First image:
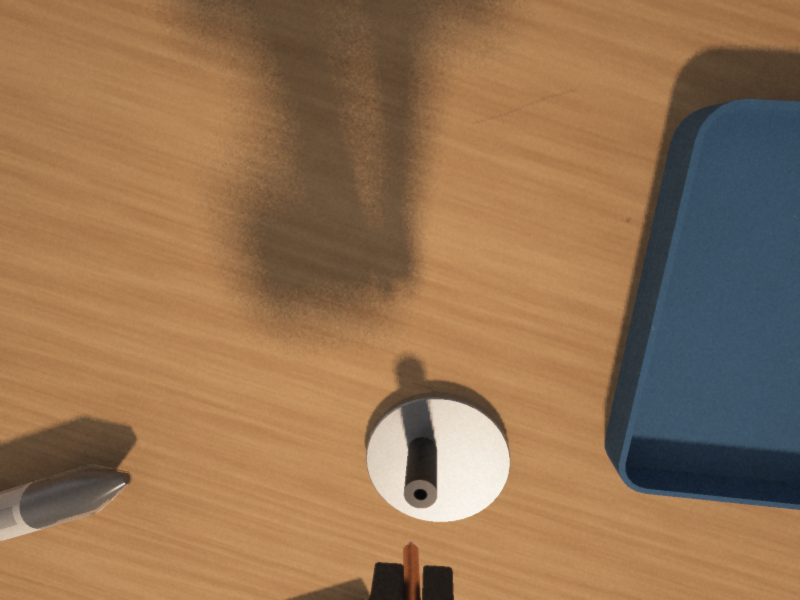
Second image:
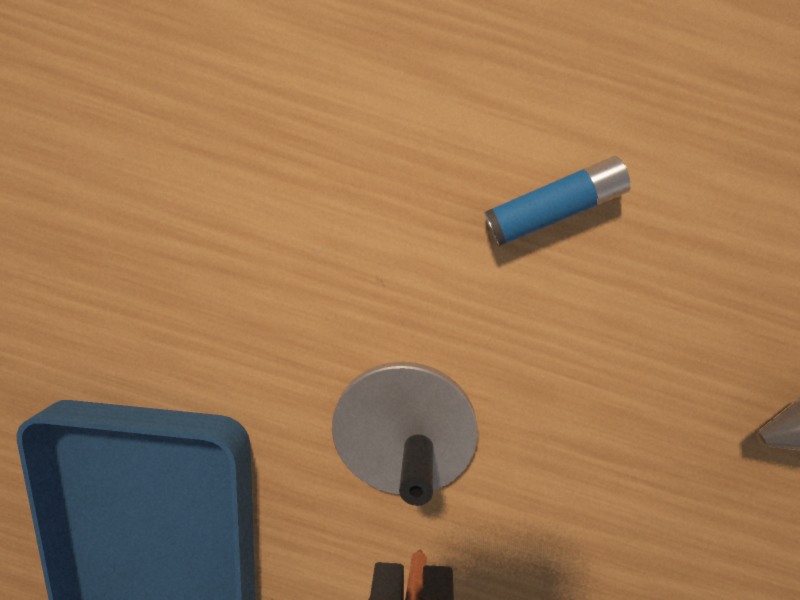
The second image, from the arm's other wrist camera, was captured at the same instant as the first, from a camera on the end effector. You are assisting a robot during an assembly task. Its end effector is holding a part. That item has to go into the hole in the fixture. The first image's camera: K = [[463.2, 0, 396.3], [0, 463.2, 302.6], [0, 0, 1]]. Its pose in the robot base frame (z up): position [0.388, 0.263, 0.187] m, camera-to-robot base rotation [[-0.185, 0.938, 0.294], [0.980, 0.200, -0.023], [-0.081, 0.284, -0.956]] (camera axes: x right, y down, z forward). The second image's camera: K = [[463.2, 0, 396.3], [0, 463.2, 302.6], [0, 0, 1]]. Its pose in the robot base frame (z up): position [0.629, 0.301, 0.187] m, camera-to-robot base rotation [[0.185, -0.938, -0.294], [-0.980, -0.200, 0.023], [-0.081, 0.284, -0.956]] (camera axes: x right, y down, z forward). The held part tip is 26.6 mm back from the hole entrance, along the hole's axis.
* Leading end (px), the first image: (410, 543)
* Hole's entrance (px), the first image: (420, 494)
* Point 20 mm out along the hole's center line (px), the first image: (418, 533)
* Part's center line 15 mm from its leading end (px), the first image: (411, 581)
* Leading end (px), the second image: (420, 550)
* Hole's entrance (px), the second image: (416, 491)
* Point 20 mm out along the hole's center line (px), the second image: (413, 530)
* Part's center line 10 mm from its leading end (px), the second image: (416, 575)
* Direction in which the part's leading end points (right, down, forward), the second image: [0.15, -0.28, 0.95]
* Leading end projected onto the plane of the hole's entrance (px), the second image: (422, 496)
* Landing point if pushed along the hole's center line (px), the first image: (414, 489)

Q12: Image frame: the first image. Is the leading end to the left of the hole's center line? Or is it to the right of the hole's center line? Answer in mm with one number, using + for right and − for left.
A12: -2.6

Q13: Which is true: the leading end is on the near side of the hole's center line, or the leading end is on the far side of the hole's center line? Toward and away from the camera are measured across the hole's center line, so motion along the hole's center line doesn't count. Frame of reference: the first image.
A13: Near side

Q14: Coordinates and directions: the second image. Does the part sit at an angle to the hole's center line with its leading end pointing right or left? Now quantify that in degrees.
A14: 4° right

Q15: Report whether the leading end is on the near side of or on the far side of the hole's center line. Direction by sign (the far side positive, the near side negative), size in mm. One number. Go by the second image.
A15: 2.1
